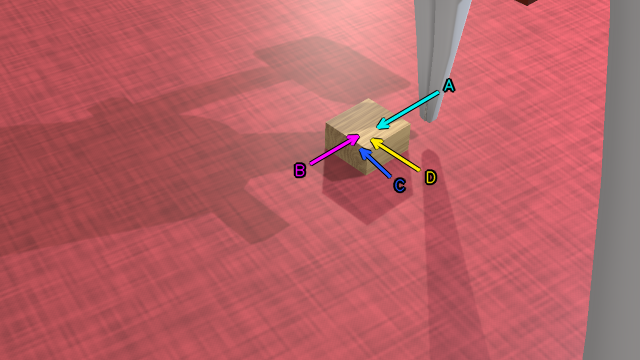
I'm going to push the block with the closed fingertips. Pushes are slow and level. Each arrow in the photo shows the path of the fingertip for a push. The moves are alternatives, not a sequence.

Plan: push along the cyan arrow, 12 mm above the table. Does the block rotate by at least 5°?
No

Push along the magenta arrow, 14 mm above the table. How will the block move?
It slides along with almost no turn.

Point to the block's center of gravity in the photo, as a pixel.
(367, 135)
